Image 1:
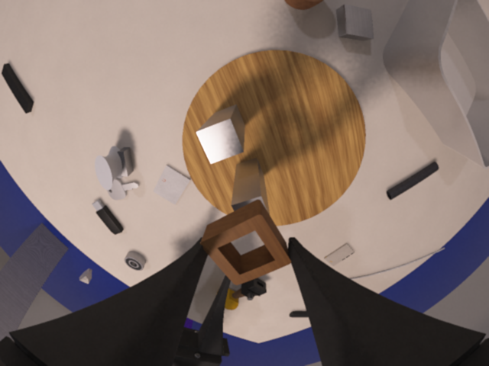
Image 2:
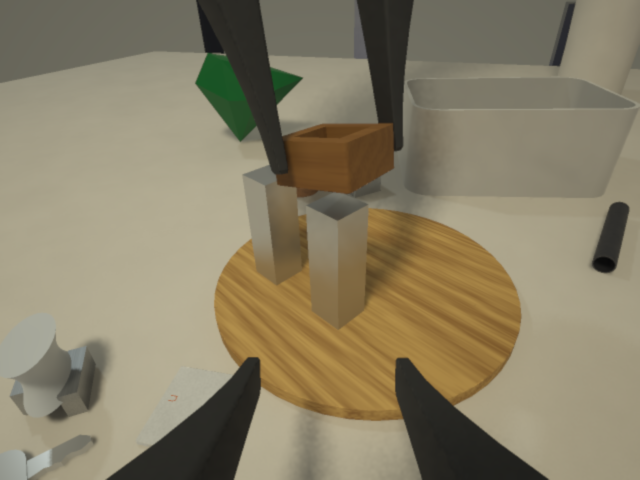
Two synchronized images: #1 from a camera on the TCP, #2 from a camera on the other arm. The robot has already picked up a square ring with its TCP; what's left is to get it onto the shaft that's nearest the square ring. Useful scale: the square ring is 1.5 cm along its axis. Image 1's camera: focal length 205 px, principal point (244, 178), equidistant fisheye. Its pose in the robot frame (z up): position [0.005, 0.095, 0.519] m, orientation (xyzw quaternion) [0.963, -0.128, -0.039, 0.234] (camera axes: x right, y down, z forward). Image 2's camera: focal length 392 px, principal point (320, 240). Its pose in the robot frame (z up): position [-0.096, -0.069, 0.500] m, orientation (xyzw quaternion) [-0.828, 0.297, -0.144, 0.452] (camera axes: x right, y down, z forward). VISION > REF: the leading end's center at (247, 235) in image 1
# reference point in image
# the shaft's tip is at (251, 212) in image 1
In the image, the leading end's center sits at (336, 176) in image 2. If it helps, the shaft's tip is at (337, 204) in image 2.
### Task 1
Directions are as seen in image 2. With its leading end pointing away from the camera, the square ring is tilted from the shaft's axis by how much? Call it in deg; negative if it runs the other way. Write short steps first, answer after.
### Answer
Leading end at (336, 176)
10 mm back along its center line: (333, 147)
If it were straight, that would be at (336, 149)
The difference has a component of 1.5 px farther from the camera
At about 1.06 px/mm, that's 1.5 / 1.06 = 1.4 mm
Its back end leans asin(1.4 / 10) = 8° that way, so its leading end points closer to the camera
Answer: -8
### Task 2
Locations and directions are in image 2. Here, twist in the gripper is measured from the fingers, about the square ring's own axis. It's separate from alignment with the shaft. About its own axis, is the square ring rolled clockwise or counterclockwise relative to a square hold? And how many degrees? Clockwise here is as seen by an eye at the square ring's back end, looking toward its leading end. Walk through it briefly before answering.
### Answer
Across its leading end, its midline runs from (302, 173) to (374, 180)
Square in the fingers, that would run from (319, 168) to (357, 186)
So it's rolled about 30° counterclockwise
Answer: 30 degrees counterclockwise
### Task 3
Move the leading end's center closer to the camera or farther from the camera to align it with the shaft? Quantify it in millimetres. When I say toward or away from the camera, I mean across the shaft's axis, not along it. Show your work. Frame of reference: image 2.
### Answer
Image 2: leading end at (336, 176), shaft at (337, 204)
Image 1: leading end at (247, 235), shaft at (251, 212)
Let g be the gap along the axis, d the offset away from image 2's camera, and s the offset to the right in image 2
s ≈ -0.2 mm
In image 2 it looks 9.8 mm out along the axis: 0.88 g + 0.47 d = 9.8
In image 1 it looks 11.4 mm out along the axis: 0.6 g - 0.71 d + 0.36 s = 11.4
Solving: g = 13.6 mm, d = -4.6 mm
Answer: 4.6 mm farther
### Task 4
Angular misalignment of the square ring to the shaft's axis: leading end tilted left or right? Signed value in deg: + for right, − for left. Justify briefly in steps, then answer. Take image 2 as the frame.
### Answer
Leading end at (336, 176)
10 mm back along its center line: (333, 147)
If it were straight, that would be at (336, 149)
The difference has a component of 2.5 px left
At about 2.98 px/mm, that's 2.5 / 2.98 = 0.8 mm
Its back end leans asin(0.8 / 10) = 5° that way, so its leading end points right
Answer: 5
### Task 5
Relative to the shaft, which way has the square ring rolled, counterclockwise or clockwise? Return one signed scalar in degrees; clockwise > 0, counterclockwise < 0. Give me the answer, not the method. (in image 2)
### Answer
-10
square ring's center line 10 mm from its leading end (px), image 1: (246, 247)
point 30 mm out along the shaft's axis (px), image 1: (252, 254)
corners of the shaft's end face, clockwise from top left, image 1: (231, 205), (261, 196), (270, 219), (242, 227)
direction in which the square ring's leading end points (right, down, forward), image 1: [0.03, -0.31, 0.95]
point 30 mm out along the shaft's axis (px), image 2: (336, 125)
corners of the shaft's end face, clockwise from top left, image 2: (305, 205), (336, 190), (368, 204), (337, 220)
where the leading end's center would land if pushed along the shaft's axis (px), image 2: (336, 210)
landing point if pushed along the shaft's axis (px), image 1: (247, 218)
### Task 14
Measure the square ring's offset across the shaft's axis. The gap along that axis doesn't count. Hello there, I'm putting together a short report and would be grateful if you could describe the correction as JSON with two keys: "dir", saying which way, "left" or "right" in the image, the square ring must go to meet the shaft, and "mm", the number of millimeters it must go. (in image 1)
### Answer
{"dir": "right", "mm": 2.2}
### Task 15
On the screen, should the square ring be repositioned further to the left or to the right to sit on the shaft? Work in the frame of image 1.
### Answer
It should be repositioned further to the right.
